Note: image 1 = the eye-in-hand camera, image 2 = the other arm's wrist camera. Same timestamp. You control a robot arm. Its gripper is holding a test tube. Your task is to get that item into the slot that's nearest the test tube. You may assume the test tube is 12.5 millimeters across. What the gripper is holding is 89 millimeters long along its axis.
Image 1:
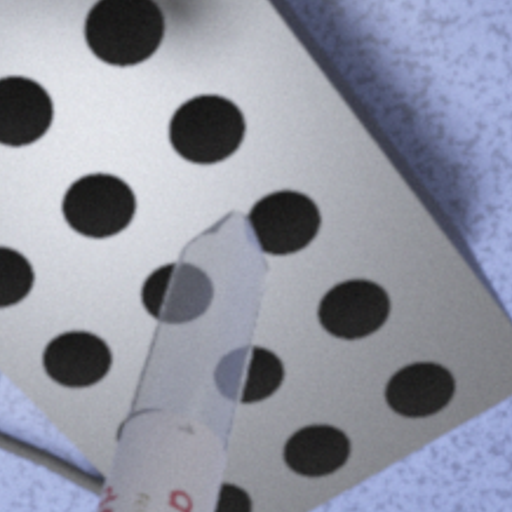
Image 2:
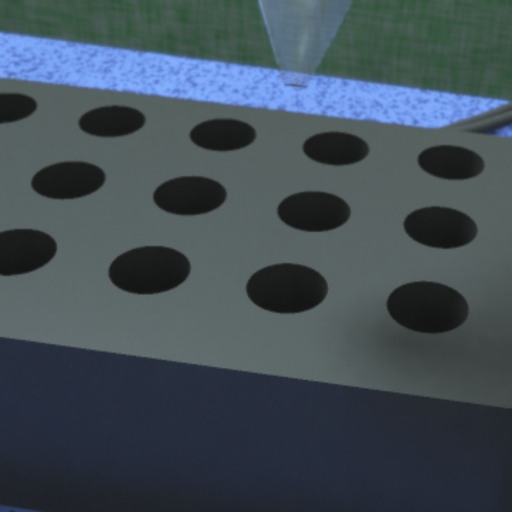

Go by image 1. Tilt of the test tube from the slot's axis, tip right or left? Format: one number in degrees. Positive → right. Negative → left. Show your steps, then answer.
Tip at (236, 218)
50 mm back along its center line: (162, 485)
If it were straight, that would be at (297, 434)
The difference has a component of 146.3 px left
At about 8.99 px/mm, that's 146.3 / 8.99 = 16.3 mm
Its tail end leans asin(16.3 / 50) = 19° that way, so its tip points right
So: 19
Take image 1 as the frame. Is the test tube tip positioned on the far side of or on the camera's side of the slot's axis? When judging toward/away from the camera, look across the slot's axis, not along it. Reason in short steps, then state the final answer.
Image 1: tip at (236, 218), slot at (206, 129)
Image 2: tip at (295, 85), slot at (287, 287)
Let g be the gap along the axis, d the offset away from image 1's camera, and s the offset to the right in image 1
s ≈ 0.8 mm
In image 1 it looks 13.4 mm out along the axis: 0.42 g + 0.91 d = 13.4
In image 2 it looks 27.3 mm out along the axis: 0.79 g + 0.34 d - 0.51 s = 27.3
Solving: g = 35.9 mm, d = -1.8 mm
So: Camera's side
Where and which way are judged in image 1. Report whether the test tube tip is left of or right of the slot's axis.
Right
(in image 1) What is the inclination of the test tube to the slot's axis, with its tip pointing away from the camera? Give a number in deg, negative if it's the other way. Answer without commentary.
-6
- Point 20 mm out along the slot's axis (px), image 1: (221, 182)
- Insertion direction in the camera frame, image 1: [0.02, -0.49, 0.87]
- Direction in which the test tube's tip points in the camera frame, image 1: [0.30, -0.63, 0.72]
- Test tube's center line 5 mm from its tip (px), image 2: (298, 47)
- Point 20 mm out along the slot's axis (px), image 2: (286, 180)
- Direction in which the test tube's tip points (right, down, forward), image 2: [-0.12, 0.92, 0.36]
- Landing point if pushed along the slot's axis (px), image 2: (295, 294)
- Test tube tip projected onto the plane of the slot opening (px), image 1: (208, 118)
